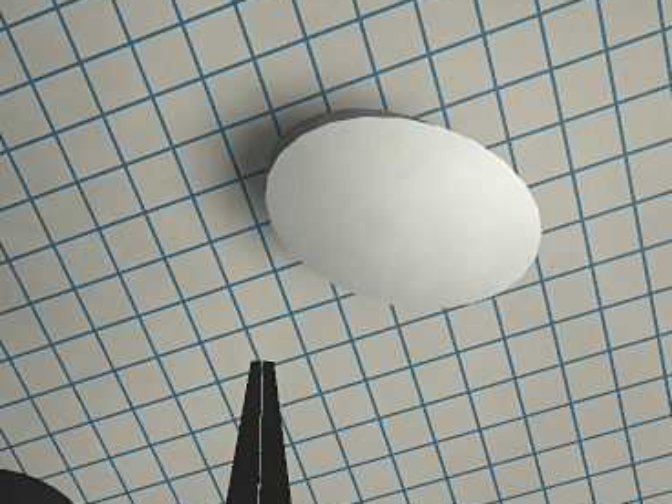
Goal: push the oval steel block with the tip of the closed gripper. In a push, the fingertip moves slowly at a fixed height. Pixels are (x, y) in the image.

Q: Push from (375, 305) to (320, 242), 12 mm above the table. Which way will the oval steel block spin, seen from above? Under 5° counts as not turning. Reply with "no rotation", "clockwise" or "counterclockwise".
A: clockwise
